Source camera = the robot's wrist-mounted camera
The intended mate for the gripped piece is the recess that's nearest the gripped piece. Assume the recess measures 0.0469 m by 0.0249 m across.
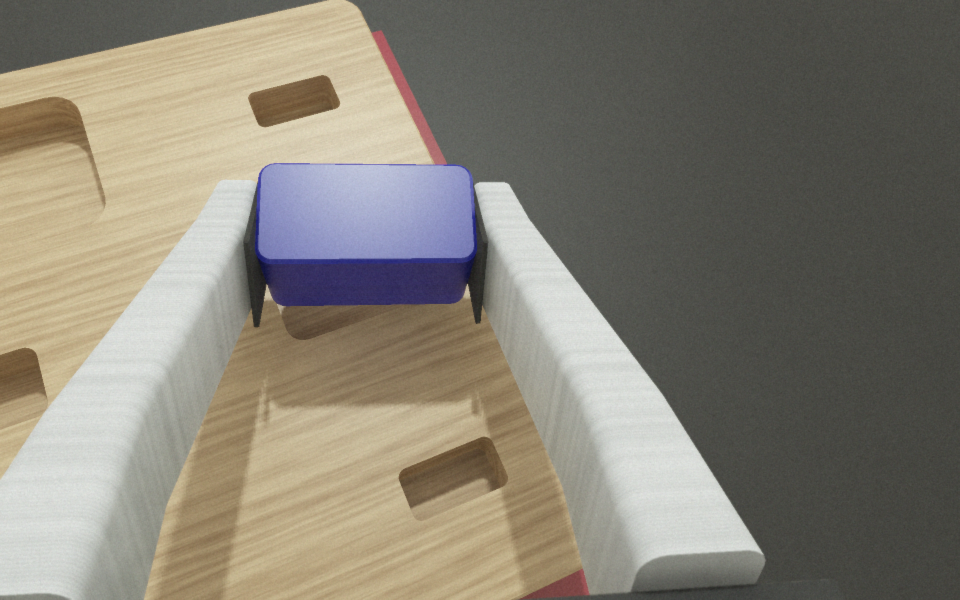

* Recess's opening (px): (366, 270)
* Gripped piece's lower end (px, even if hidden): (369, 260)
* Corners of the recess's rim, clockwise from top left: (259, 258), (433, 204), (470, 283), (292, 345)
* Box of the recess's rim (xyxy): [259, 204, 470, 345]
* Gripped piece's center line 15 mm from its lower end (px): (368, 233)
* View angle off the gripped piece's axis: 24 degrees
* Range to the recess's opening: 19.4 cm
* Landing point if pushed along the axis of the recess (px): (369, 277)
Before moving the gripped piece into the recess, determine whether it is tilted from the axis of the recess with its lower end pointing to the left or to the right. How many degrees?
0 degrees
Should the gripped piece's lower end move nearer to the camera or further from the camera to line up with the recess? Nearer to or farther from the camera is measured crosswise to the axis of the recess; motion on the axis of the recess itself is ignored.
Further
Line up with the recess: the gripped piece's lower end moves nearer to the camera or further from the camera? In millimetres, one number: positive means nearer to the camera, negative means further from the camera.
-2
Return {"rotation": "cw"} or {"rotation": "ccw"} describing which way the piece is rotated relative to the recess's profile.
{"rotation": "cw"}
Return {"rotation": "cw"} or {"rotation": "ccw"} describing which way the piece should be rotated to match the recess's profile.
{"rotation": "ccw"}
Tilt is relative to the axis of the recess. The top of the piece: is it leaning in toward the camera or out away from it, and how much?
In toward the camera, 4 degrees
